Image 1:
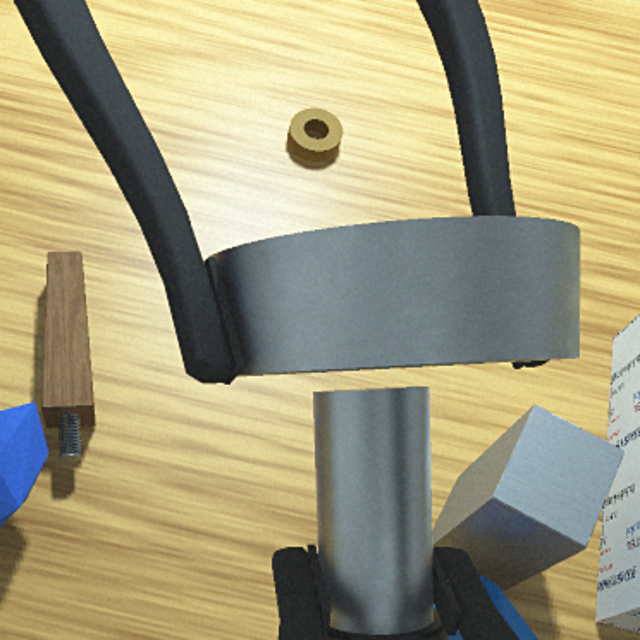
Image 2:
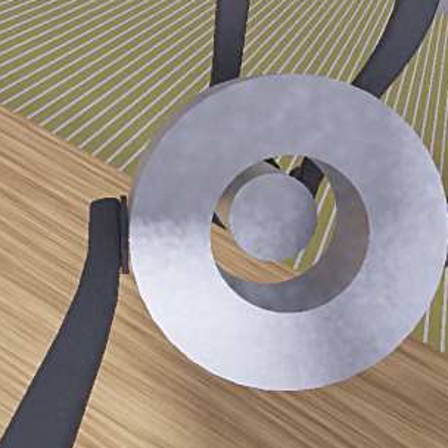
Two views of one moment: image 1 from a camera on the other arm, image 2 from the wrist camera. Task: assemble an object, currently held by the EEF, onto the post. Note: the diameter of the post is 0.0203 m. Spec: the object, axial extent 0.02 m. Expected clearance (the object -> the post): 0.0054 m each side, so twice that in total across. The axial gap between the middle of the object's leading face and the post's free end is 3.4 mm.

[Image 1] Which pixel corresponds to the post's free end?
x=370, y=389
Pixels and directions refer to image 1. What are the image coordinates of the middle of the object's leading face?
x=384, y=368
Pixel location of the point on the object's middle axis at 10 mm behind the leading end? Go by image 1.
x=383, y=311
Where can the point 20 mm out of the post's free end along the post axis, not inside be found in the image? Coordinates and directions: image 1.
x=367, y=273
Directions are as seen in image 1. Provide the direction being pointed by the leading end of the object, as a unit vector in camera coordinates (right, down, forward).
[0.05, 0.99, 0.12]
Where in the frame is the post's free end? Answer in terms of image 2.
x=273, y=217
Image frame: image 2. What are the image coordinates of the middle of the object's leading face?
x=267, y=214
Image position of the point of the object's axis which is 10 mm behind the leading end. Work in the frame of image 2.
x=277, y=224
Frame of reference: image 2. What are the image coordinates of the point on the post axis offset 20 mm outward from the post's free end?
x=296, y=237
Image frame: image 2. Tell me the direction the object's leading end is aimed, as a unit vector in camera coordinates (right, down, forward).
[-0.02, -0.07, 1.00]
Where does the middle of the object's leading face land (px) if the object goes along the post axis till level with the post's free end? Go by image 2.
x=263, y=211
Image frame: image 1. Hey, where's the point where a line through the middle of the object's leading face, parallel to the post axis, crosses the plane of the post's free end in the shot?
x=385, y=388
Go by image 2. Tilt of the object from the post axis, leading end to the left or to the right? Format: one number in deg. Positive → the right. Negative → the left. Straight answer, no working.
0
